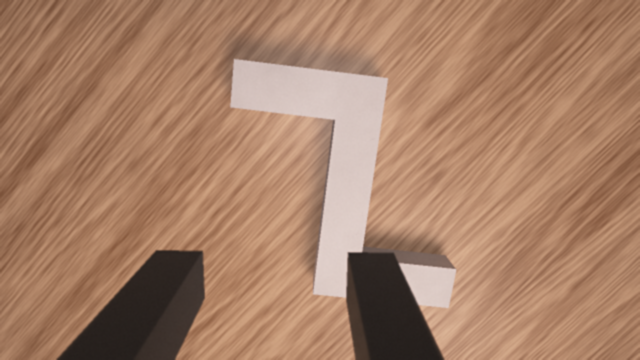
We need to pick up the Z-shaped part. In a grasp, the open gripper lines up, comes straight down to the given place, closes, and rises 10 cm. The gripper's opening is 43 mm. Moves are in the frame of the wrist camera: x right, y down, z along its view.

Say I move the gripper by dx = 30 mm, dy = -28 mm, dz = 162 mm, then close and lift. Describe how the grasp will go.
It's held firmly, and lifts cleanly.

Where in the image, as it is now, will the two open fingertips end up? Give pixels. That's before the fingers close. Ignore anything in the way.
(313, 181) and (377, 182)

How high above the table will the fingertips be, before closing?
8 mm
